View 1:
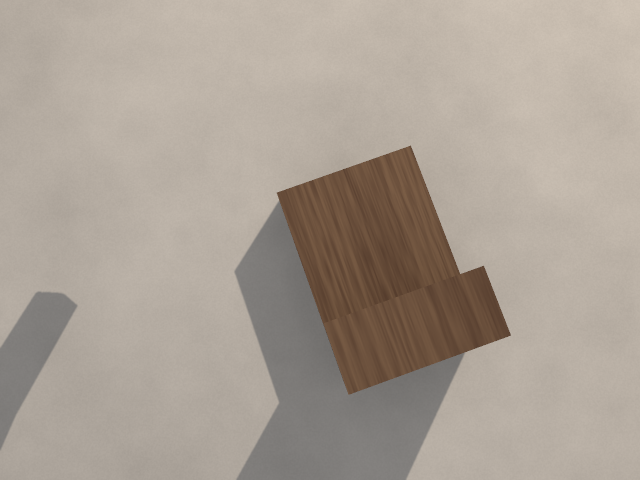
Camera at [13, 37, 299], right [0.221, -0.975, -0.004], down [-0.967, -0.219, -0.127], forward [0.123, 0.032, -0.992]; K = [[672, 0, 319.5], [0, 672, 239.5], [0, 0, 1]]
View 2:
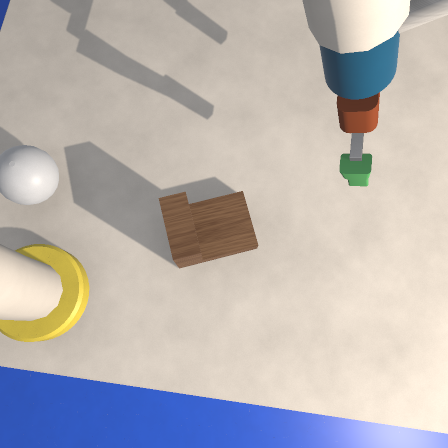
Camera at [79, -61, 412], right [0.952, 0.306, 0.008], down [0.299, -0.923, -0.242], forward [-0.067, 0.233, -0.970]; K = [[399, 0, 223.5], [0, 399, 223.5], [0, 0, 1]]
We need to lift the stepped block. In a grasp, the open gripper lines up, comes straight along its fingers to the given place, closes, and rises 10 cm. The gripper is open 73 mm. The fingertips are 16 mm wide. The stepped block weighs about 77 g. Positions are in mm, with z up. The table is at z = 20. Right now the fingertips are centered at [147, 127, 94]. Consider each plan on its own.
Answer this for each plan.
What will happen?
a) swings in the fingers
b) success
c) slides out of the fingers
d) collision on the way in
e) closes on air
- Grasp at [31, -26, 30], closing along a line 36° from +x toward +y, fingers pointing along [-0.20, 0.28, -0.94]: d
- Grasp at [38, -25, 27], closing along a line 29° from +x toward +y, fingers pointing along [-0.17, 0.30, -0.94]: e
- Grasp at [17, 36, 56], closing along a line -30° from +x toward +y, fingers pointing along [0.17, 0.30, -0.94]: c
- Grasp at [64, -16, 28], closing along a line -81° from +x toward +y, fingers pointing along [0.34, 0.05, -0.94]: d
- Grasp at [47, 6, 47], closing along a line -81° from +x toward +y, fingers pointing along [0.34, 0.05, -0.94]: c
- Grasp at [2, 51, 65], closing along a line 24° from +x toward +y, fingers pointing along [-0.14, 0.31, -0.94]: e
